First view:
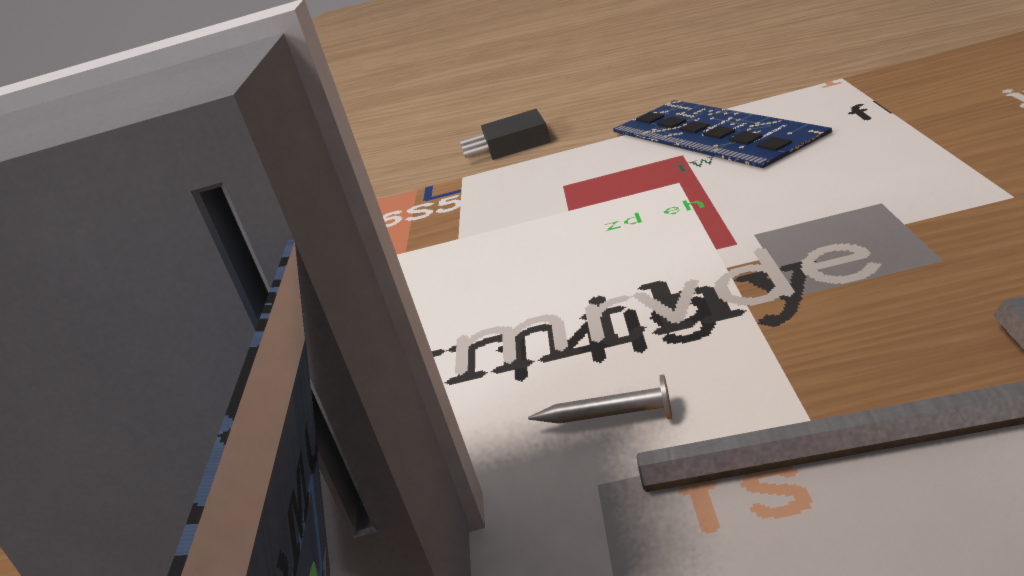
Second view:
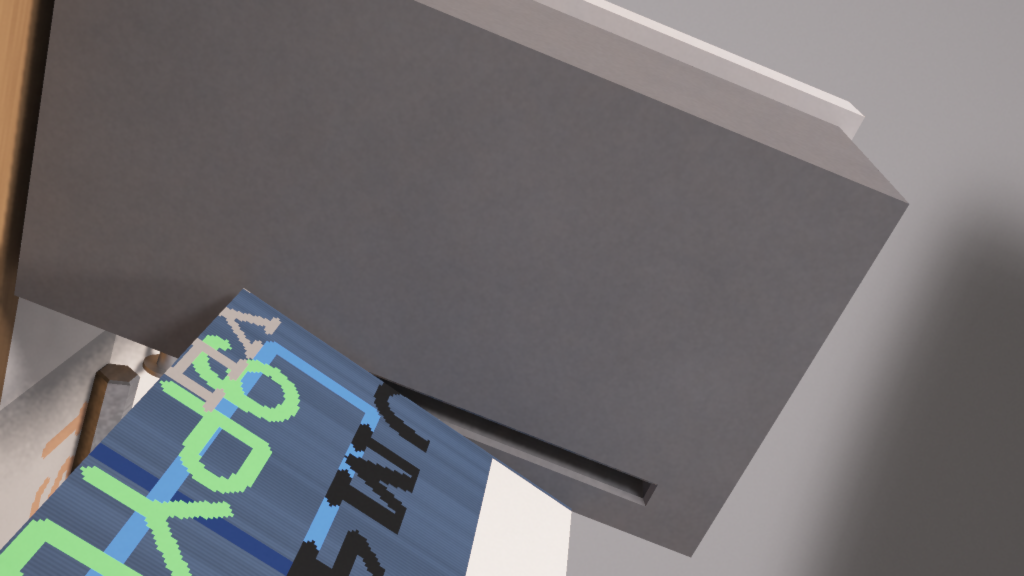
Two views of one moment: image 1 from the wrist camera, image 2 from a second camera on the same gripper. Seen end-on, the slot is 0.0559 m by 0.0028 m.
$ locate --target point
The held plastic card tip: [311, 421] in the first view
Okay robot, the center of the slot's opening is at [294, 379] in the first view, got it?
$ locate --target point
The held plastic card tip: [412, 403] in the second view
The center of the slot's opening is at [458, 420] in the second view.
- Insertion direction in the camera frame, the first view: [-0.08, -0.45, 0.89]
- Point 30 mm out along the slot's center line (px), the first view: [252, 536]
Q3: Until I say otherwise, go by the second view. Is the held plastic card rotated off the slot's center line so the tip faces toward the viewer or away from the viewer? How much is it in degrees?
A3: 1 degree toward
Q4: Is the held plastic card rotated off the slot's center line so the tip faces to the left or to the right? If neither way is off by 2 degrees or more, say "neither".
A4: neither
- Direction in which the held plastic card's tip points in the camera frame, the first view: [-0.09, -0.44, 0.90]
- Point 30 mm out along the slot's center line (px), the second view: [409, 573]
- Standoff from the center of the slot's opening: 0.5 mm
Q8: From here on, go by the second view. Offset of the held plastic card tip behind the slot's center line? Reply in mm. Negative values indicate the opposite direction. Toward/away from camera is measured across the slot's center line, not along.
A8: -0.3
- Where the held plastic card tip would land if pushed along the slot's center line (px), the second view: [413, 402]
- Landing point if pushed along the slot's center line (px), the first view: [311, 419]
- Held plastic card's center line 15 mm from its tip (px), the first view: [297, 491]
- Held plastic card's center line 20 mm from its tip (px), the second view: [374, 497]
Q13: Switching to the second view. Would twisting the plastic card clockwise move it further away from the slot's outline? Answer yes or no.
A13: Yes
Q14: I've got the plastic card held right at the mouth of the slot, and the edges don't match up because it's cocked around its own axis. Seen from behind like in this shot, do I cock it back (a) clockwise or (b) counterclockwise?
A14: b
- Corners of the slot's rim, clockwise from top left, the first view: [197, 194], [219, 188], [372, 529], [354, 534]
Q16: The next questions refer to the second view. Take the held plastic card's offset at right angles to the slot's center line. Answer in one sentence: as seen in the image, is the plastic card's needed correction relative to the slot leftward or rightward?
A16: Its needed correction is rightward.
